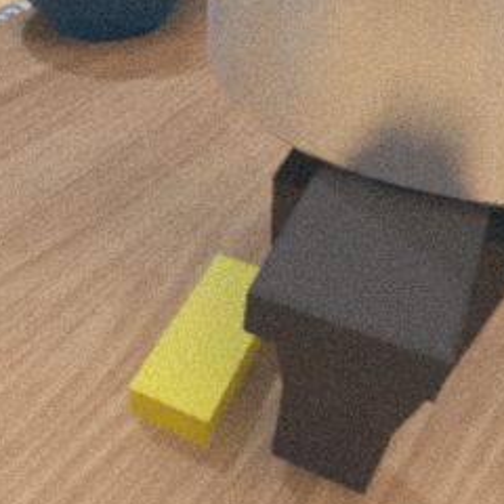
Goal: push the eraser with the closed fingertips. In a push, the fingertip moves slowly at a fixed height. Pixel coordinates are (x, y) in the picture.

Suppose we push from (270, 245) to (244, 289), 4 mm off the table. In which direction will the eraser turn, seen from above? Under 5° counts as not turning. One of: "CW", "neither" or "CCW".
neither
